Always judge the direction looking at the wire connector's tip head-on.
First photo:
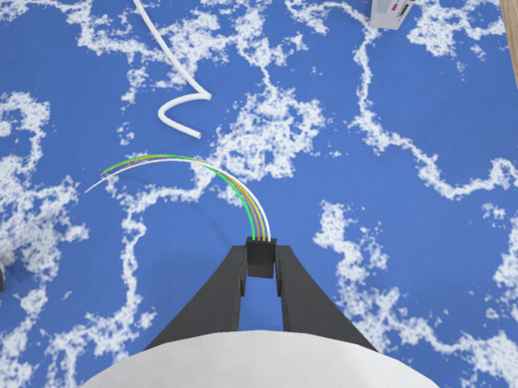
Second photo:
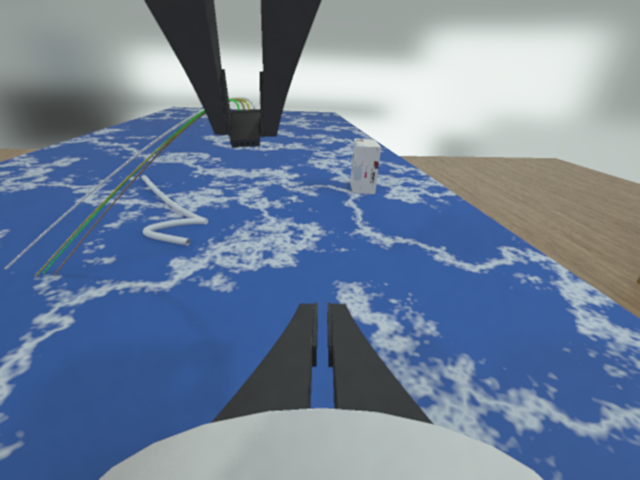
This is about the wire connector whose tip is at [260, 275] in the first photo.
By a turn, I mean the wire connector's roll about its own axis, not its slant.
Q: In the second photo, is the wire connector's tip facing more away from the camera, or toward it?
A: toward
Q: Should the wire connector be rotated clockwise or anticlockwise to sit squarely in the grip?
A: clockwise
